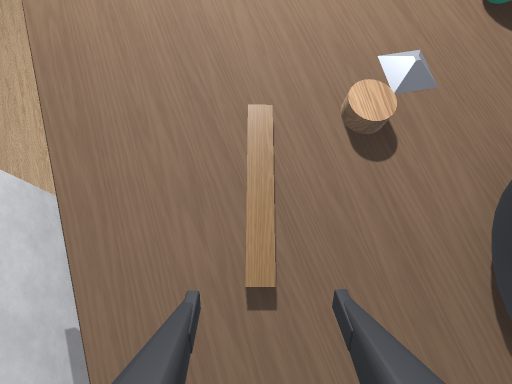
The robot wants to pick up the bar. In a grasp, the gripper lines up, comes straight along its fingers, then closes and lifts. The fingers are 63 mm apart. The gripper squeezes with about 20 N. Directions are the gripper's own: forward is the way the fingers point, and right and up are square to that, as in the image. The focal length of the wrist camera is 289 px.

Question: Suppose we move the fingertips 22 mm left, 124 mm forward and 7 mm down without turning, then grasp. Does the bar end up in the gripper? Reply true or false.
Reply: false

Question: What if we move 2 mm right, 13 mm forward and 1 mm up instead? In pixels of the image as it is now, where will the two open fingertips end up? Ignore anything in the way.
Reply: (207, 279) and (329, 278)

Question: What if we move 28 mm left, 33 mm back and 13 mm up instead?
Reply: (102, 341) and (284, 339)

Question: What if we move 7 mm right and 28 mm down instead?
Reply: (218, 343) and (341, 341)

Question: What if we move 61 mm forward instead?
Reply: (213, 233) and (307, 233)

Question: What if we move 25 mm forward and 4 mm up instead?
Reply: (206, 261) and (321, 260)

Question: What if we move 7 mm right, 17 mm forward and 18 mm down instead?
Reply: (219, 302) and (332, 301)

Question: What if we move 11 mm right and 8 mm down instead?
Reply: (224, 312) and (353, 310)
